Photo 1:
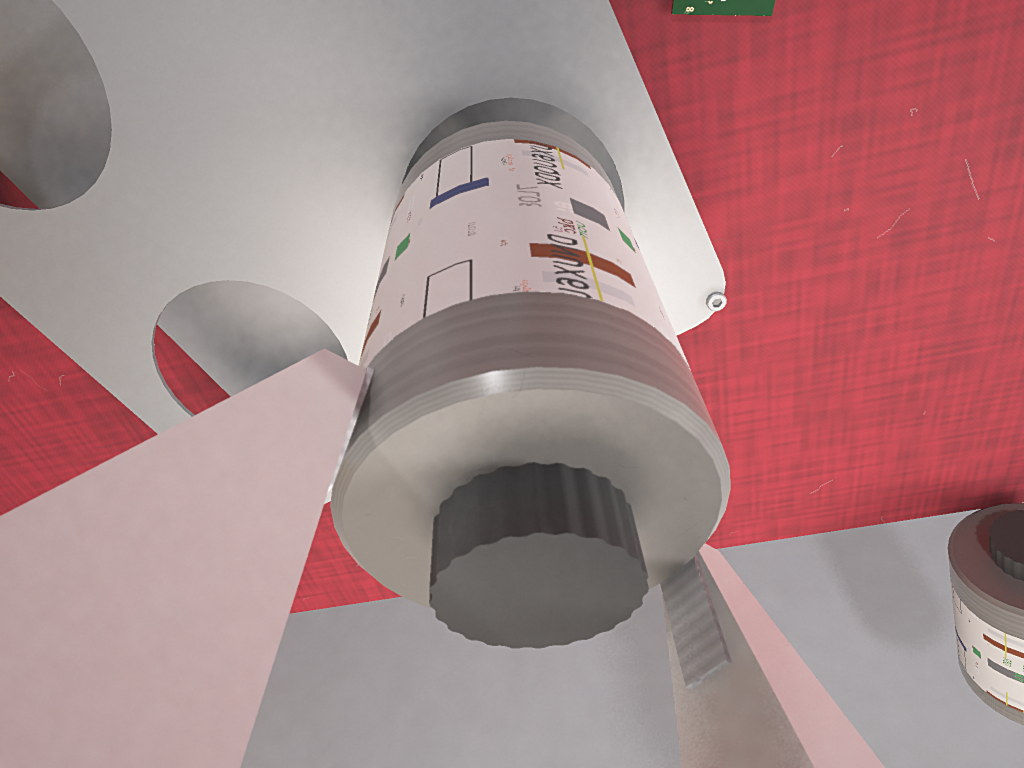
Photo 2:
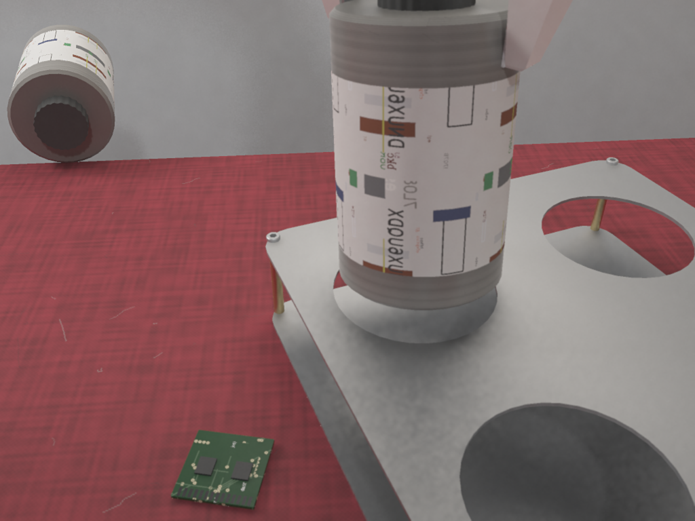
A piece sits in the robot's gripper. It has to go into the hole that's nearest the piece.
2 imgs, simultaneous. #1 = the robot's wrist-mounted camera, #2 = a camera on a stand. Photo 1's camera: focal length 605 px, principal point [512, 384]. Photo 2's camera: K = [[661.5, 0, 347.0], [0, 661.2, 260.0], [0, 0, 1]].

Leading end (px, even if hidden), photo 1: [506, 235]
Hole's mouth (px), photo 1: [511, 220]
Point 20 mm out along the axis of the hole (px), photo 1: [511, 244]
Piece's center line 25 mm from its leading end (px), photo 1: [510, 281]
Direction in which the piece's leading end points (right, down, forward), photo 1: [-0.05, -0.66, 0.75]
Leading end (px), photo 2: [419, 270]
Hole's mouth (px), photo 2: [414, 286]
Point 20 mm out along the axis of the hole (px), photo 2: [417, 246]
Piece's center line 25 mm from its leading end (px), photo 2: [421, 212]
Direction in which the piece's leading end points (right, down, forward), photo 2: [0.03, 0.88, 0.47]
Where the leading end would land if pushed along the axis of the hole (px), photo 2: [418, 284]
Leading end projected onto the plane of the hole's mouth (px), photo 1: [506, 226]
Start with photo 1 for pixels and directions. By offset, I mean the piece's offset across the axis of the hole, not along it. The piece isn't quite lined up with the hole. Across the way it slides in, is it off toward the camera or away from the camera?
away
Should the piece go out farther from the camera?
No
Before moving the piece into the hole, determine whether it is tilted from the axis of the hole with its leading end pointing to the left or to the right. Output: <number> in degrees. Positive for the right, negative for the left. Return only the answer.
-3
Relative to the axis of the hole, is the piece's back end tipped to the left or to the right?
Right
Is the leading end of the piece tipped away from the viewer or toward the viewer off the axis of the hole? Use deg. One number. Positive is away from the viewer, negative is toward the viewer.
-8
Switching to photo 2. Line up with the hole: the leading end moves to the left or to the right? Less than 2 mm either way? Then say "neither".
neither
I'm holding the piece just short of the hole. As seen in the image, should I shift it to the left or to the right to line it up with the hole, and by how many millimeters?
To the left, 1 mm
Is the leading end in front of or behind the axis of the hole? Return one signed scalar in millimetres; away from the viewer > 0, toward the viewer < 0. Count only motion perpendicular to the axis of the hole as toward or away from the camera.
2
